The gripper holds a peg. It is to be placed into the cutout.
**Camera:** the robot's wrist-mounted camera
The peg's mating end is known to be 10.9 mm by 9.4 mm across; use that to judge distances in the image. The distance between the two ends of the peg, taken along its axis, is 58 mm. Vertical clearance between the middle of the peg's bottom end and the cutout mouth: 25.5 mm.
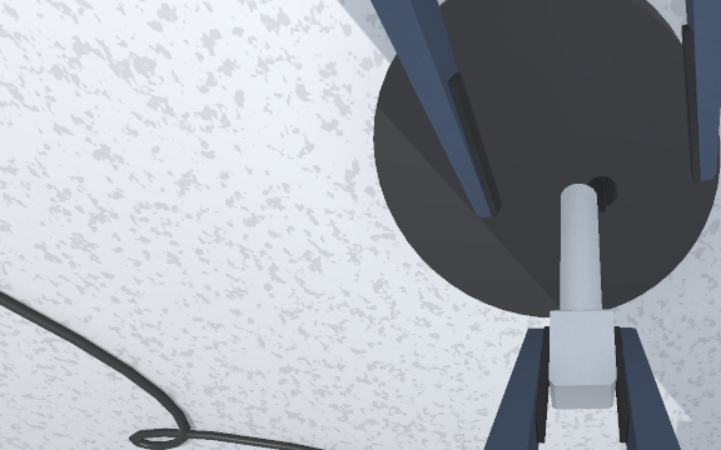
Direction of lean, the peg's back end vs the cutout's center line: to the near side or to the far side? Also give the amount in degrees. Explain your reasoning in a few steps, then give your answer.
If it were straight, the peg would be seen about 25° from end-on
It's seen about 43° from end-on
Its back end leans 43 - 25 = 18° to the far side, so its tip points to the near side
Answer: 18° to the far side

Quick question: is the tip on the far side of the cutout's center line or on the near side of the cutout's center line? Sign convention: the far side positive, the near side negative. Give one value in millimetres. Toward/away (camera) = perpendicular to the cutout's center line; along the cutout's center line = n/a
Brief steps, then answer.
Tip at [578, 197], cutout at [601, 192]
Gap along the axis ≈ 25.5 mm
Pushed straight in, it lands at [578, 158]
Its miss has a component of 34.4 px to the near side
Scale that way ≈ 3.24 px/mm
Offset = 34.4 / 3.24 = 10.6 mm
Answer: -10.6

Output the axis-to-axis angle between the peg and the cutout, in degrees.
17
